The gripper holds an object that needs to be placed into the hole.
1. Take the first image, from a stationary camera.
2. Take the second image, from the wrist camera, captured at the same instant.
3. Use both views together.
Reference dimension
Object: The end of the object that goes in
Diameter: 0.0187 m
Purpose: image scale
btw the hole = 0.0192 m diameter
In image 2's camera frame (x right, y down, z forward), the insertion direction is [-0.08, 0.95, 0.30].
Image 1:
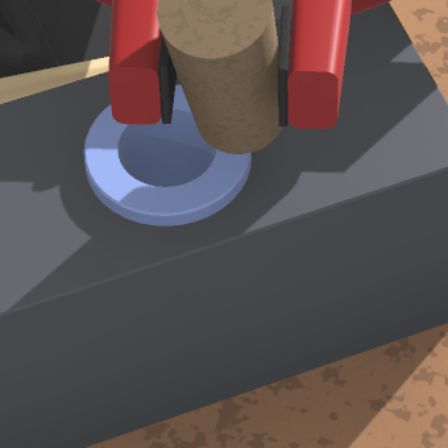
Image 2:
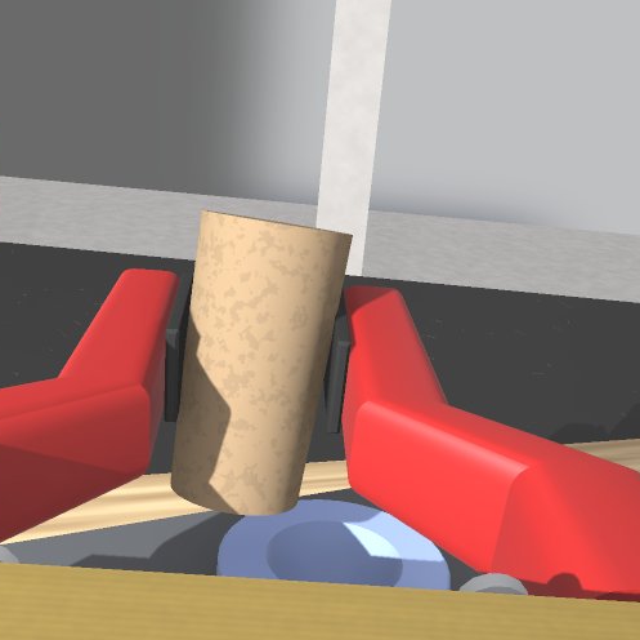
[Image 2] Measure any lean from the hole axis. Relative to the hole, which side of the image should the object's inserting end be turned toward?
Right

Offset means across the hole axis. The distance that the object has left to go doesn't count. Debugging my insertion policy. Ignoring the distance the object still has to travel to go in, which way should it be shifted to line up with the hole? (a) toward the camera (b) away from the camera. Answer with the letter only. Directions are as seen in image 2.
b

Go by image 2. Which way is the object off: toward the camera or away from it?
Toward the camera, 1 mm.

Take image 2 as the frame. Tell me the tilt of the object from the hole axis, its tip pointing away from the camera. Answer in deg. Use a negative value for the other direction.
-10.9

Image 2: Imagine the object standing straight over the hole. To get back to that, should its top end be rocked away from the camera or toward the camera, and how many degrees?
Toward the camera, 10.9 degrees.
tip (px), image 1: (240, 113)
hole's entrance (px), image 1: (167, 147)
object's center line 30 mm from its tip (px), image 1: (219, 27)
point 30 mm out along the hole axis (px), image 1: (156, 41)
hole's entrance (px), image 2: (334, 557)
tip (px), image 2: (234, 490)
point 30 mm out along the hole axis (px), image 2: (356, 355)
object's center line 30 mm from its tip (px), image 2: (269, 270)
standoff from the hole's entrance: 10 mm
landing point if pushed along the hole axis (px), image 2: (230, 554)
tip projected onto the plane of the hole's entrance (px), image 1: (242, 146)
